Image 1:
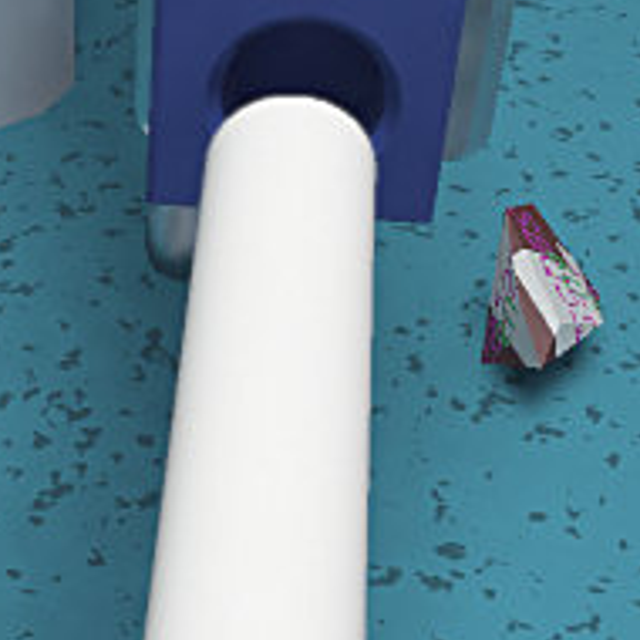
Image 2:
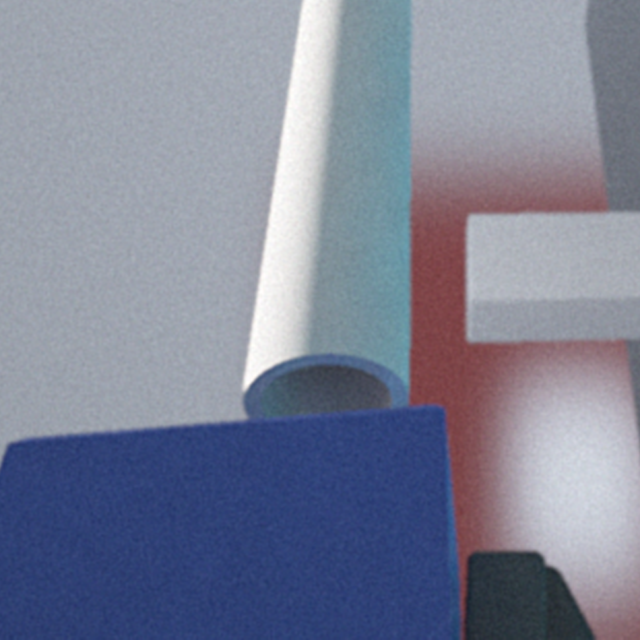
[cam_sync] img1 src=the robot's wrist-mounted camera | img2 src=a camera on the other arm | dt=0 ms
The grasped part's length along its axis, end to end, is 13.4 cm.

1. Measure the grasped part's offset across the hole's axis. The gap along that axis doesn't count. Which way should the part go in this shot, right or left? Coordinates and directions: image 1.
It should go right.
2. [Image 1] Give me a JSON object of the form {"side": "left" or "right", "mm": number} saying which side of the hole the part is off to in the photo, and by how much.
{"side": "left", "mm": 1}
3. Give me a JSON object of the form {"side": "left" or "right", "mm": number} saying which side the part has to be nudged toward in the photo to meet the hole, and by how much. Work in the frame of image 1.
{"side": "right", "mm": 1}
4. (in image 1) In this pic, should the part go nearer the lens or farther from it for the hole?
Nearer
